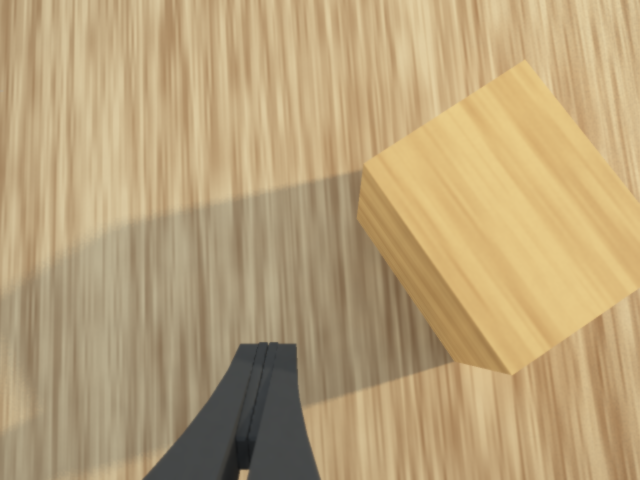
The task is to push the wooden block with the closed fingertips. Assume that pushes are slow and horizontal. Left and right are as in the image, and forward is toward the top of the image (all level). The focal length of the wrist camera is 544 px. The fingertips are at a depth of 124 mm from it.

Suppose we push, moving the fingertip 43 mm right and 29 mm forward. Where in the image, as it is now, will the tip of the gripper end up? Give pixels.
[453, 229]

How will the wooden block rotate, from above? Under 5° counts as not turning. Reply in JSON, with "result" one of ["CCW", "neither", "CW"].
{"result": "CW"}

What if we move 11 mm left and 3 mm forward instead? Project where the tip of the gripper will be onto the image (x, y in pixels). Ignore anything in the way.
[224, 340]

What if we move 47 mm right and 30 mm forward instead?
[472, 223]
